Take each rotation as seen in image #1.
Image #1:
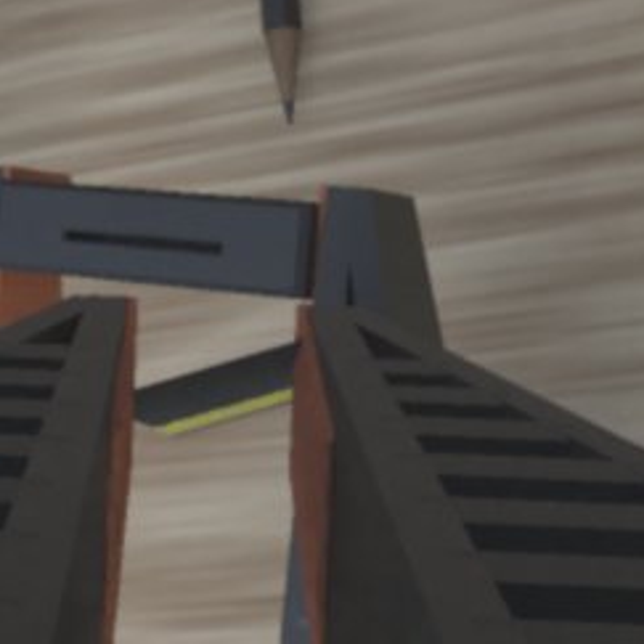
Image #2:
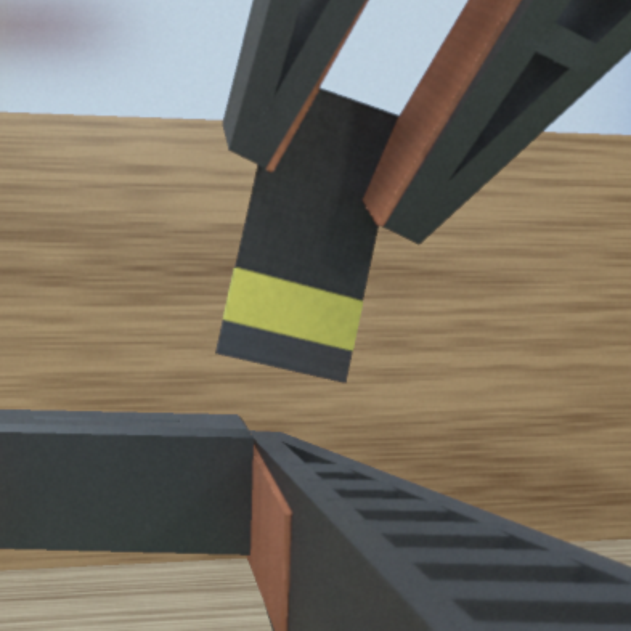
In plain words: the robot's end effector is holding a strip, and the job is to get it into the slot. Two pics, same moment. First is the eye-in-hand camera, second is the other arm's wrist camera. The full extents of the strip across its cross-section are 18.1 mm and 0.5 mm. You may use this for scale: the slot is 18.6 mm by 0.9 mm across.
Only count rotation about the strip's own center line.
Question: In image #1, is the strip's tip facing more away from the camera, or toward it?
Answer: away

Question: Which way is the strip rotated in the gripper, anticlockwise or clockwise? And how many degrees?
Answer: 17° anticlockwise
